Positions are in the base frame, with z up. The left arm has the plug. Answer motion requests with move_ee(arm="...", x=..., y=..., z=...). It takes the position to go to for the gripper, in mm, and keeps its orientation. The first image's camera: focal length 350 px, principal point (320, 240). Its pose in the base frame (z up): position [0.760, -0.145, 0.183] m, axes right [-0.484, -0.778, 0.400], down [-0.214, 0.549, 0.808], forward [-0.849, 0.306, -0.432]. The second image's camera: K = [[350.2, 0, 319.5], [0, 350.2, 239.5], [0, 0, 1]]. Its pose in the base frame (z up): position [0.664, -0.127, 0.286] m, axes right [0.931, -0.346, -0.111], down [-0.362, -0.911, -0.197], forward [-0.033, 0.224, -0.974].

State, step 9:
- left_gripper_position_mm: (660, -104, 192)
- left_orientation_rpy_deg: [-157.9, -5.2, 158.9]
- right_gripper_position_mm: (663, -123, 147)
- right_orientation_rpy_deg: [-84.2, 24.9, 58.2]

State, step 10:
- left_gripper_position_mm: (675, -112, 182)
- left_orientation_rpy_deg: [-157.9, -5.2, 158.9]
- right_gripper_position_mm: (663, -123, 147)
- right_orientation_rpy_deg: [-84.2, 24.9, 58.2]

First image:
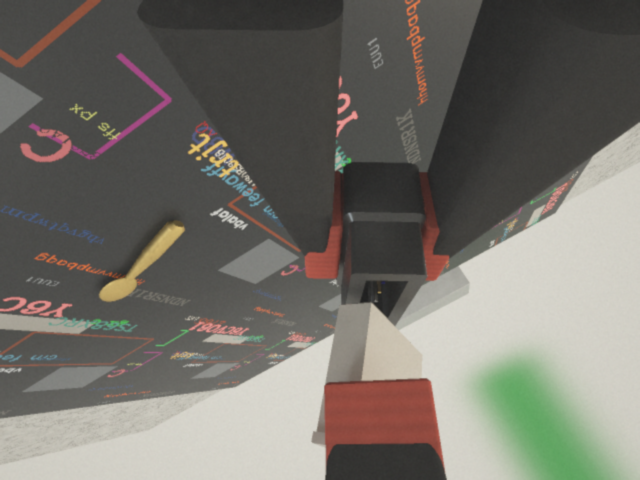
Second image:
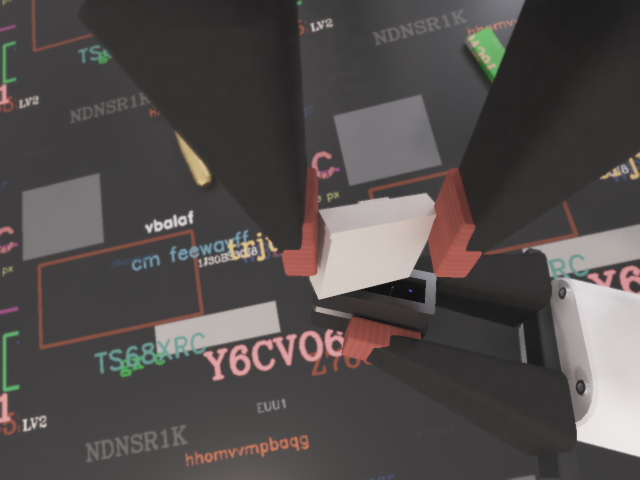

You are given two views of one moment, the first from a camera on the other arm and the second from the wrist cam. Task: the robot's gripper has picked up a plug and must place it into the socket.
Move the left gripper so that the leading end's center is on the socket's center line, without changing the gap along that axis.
move_ee(arm="left", x=681, y=-113, z=181)
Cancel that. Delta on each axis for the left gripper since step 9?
(15, -8, -10)
